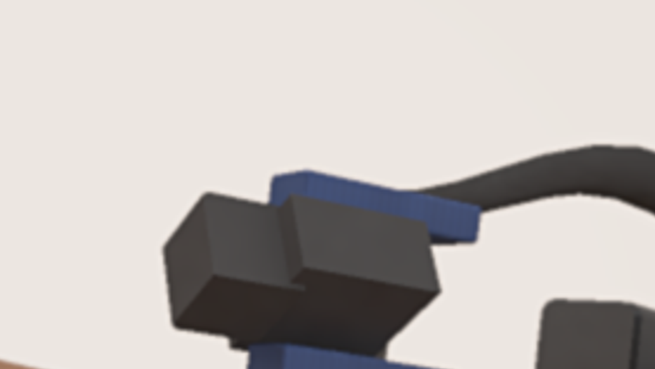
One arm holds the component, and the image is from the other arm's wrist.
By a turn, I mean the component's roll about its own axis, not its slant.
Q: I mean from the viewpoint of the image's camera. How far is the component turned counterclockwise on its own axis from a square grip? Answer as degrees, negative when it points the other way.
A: 32

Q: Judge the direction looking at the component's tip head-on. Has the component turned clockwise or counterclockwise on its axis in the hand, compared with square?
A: Counterclockwise

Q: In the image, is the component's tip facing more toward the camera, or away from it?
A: Toward

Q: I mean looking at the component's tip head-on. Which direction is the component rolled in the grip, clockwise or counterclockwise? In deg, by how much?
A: Counterclockwise, 32°
